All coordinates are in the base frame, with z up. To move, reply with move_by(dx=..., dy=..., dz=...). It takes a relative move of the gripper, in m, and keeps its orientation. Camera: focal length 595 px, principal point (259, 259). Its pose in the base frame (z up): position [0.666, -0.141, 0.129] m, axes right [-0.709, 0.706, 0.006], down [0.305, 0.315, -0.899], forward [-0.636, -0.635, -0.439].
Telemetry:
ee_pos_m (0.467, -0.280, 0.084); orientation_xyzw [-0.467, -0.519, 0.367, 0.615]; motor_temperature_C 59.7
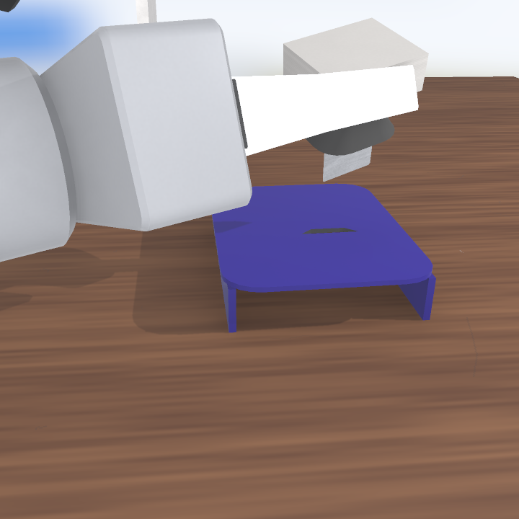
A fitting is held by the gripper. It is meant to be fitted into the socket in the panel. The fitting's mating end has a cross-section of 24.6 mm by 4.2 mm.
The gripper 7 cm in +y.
move_by(dx=0.000, dy=0.070, dz=0.000)
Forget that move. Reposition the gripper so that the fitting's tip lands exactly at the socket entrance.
move_by(dx=0.003, dy=-0.004, dz=-0.029)
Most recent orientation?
[-0.467, -0.519, 0.367, 0.615]
